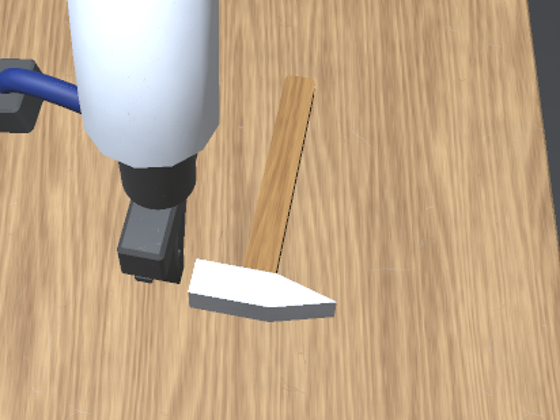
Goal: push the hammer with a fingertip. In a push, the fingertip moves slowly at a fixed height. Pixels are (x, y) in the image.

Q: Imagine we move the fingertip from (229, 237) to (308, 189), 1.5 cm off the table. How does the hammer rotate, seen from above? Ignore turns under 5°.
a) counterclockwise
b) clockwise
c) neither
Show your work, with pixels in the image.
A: In the image, it goes mostly right.
The center of mass is at (252, 281).
The push's line passes above the center of mass.
Pushing right, above the center of mass, turns it clockwise.
Answer: b
